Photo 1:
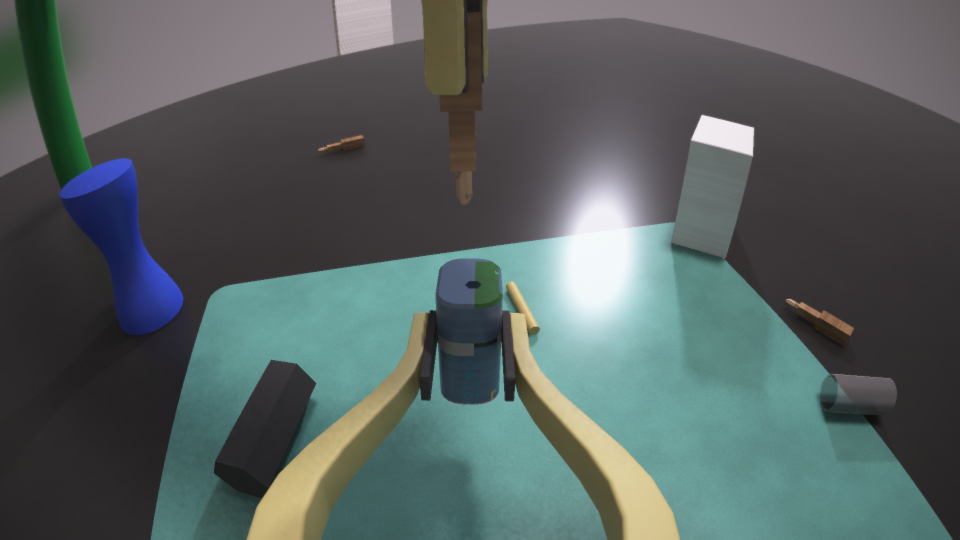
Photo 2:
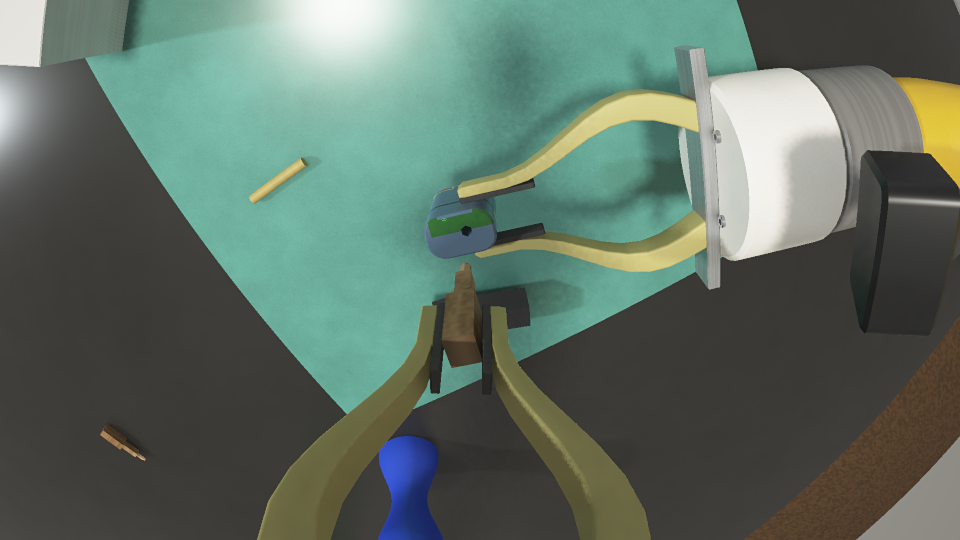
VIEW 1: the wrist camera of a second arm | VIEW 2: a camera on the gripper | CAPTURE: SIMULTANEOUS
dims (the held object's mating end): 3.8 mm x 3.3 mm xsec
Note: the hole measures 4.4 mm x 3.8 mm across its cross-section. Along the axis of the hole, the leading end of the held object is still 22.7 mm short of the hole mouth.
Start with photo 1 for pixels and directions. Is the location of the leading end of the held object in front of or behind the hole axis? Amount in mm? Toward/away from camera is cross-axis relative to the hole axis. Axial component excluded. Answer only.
0 mm
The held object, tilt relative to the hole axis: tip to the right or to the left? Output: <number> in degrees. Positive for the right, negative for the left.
1
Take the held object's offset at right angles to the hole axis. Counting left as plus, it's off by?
2 mm
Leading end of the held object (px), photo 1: x=464, y=203
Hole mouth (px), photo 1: x=473, y=284
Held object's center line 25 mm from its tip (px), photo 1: x=461, y=100
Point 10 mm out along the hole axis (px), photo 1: x=473, y=250
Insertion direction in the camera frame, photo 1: [-0.01, 0.88, 0.47]
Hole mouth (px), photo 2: x=466, y=231
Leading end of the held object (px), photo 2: x=466, y=264
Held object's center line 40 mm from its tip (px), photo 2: x=462, y=339
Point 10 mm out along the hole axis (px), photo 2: x=465, y=242
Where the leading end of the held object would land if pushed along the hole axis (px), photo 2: x=468, y=235
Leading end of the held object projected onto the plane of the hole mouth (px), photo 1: x=465, y=285
